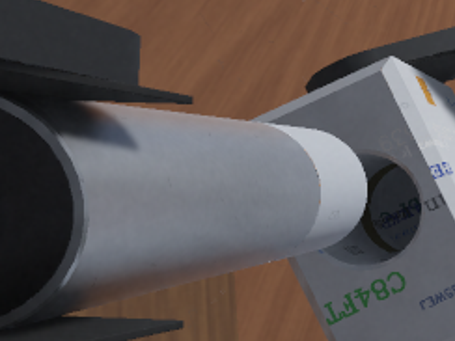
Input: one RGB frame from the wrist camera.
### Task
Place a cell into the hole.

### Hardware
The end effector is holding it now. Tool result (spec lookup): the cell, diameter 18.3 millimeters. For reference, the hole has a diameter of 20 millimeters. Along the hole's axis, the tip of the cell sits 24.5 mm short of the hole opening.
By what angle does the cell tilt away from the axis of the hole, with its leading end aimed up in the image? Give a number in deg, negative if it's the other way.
2.2

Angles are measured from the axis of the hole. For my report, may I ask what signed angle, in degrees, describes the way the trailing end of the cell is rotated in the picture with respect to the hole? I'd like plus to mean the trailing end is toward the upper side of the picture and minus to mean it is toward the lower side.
-2.2°

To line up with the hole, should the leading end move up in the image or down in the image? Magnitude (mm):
3.2 mm down

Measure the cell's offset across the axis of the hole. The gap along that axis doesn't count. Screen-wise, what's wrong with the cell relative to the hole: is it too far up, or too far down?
It's too far up on the screen.

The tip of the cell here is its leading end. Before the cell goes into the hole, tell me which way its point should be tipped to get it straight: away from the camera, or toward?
Toward

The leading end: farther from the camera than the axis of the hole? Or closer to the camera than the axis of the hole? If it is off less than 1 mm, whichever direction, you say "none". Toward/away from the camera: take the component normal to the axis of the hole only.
none
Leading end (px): [304, 189]
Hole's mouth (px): [362, 209]
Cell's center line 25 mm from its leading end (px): [222, 195]
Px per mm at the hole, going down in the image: 5.6
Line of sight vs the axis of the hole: 19.1°
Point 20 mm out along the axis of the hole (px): [315, 211]
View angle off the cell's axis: 20.5°
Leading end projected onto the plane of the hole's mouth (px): [363, 191]
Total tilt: 2.9°
